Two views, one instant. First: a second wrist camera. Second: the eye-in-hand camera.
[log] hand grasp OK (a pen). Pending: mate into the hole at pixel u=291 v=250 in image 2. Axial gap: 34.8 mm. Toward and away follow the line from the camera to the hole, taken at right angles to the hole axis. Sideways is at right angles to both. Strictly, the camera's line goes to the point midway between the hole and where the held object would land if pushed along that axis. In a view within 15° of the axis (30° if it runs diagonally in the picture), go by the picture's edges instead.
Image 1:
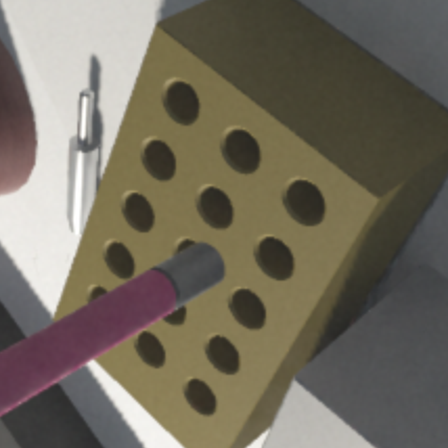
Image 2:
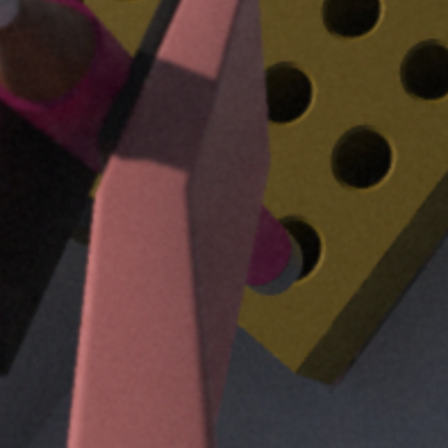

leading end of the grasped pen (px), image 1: (210, 261)
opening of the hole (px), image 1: (303, 201)
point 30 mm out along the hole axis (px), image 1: (207, 266)
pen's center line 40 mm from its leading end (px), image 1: (39, 360)
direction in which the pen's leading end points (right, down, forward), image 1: [0.72, -0.33, 0.61]
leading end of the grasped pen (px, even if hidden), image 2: (273, 264)
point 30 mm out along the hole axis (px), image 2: (254, 224)
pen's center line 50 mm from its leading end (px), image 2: (210, 206)
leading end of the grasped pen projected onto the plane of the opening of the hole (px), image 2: (314, 290)
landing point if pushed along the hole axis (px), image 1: (325, 185)
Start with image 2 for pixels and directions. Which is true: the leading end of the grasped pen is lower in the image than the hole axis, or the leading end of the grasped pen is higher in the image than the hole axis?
lower
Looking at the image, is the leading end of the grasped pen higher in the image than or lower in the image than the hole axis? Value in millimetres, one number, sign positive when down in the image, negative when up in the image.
6
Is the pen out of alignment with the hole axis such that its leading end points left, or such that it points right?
left
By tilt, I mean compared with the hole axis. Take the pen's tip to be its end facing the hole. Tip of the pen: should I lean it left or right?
Right.
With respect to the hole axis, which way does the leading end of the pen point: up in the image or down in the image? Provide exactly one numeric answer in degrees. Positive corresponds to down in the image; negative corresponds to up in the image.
0.6
